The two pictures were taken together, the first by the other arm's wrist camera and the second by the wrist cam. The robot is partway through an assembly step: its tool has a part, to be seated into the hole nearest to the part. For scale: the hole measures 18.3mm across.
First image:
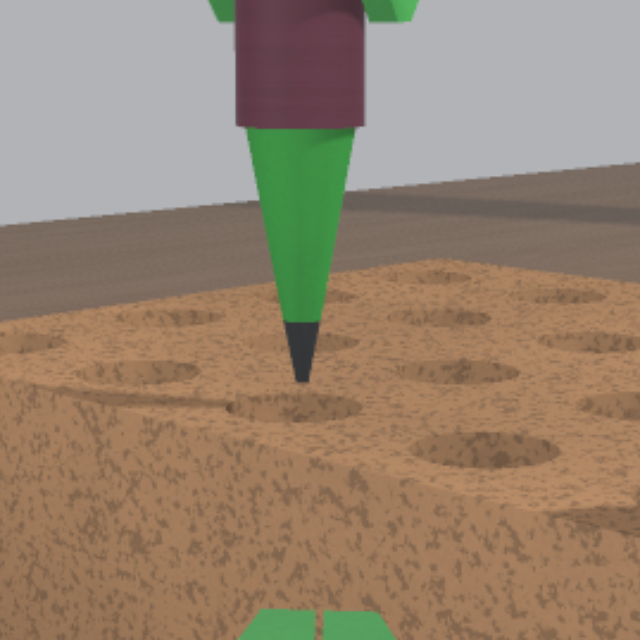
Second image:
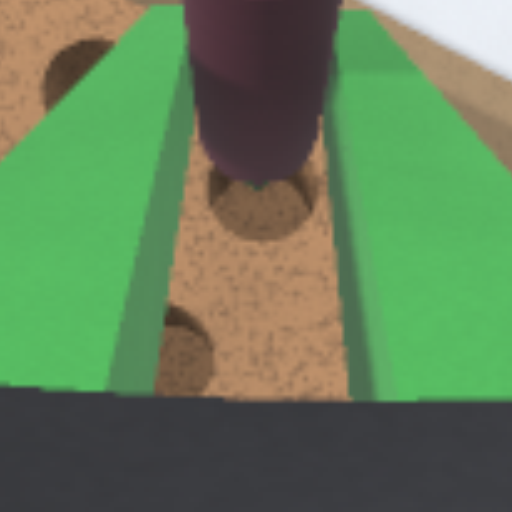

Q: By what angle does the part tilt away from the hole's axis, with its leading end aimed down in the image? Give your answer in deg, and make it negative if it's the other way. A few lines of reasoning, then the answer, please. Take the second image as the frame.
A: Leading end at (256, 185)
50 mm back along its center line: (259, 88)
If it were straight, that would be at (259, 88)
The difference has a component of 0.0 px up in the image
At about 7.58 px/mm, that's 0.0 / 7.58 = 0.0 mm
Its top leans asin(0.0 / 50) = 0° that way
=> 0
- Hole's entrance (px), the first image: (294, 407)
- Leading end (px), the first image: (302, 382)
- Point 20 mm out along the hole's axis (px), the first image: (293, 257)
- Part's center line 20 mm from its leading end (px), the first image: (301, 231)
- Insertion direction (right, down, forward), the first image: [0.00, 0.98, 0.19]
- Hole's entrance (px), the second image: (262, 187)
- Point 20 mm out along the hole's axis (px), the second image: (263, 155)
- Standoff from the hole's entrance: 3.3 mm
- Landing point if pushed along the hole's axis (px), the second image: (256, 190)
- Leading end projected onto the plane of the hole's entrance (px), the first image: (302, 406)
